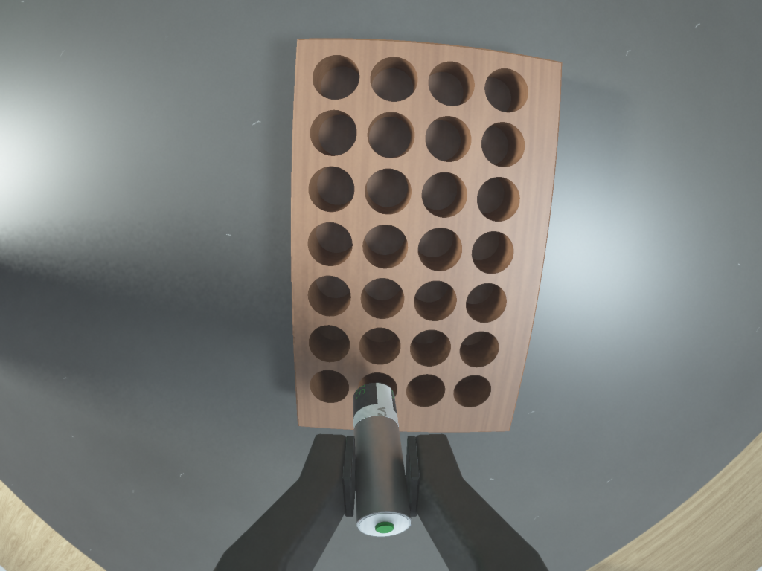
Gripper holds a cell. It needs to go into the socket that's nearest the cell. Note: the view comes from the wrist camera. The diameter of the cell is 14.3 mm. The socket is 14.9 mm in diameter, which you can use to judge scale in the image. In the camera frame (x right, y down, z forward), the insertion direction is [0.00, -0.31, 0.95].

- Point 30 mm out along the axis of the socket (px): (377,439)
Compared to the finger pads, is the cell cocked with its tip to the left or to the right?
Left
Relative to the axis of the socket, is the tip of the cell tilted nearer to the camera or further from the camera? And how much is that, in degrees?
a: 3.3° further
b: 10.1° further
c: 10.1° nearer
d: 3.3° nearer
c
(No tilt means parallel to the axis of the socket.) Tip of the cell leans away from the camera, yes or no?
No
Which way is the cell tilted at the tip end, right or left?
Left
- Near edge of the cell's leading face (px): (374,382)
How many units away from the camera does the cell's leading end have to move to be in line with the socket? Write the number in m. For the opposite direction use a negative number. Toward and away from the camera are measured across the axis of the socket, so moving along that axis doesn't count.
0.0046
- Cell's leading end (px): (373,397)
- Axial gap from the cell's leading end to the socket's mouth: 0.0125 m
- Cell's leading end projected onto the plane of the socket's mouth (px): (374,378)
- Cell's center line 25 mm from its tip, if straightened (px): (372,443)
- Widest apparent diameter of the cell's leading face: 41 px
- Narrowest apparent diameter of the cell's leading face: 29 px
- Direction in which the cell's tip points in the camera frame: [-0.07, -0.48, 0.88]
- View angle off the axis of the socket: 32.6°
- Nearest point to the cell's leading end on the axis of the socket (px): (377,408)
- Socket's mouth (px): (377,389)
